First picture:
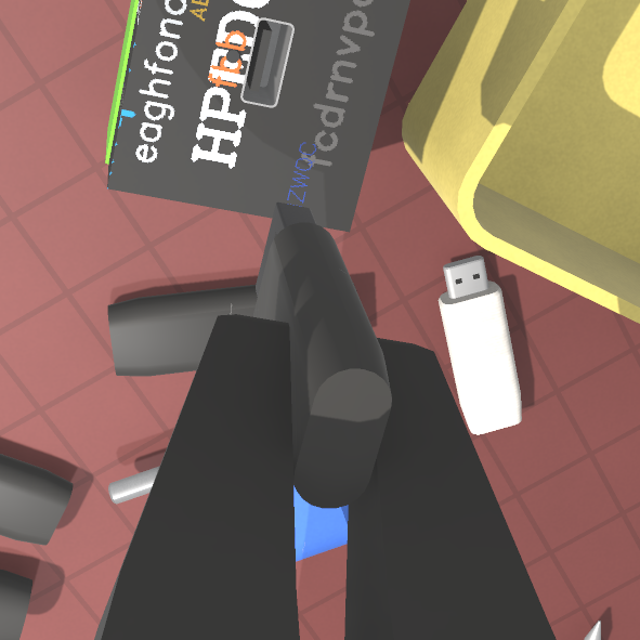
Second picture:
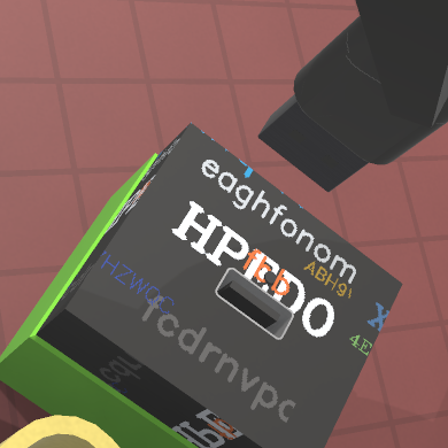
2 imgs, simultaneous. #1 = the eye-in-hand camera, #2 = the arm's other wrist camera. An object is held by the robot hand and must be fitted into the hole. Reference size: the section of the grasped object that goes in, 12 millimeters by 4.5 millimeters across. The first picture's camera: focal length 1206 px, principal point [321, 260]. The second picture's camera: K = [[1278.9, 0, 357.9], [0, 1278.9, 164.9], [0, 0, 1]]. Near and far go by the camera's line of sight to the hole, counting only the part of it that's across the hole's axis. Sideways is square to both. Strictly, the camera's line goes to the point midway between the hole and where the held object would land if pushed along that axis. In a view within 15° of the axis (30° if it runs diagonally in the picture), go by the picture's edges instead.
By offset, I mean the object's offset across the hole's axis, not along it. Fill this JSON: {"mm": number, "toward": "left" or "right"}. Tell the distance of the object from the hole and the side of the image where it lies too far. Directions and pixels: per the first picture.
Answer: {"mm": 7.2, "toward": "left"}
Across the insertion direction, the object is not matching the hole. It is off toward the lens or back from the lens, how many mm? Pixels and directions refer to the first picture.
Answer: Back from the lens, 13.0 mm.
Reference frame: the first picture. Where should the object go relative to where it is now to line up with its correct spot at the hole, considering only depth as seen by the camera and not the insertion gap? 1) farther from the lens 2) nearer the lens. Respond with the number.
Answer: 2
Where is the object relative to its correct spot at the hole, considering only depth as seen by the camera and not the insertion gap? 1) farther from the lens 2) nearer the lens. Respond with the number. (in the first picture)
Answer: 1
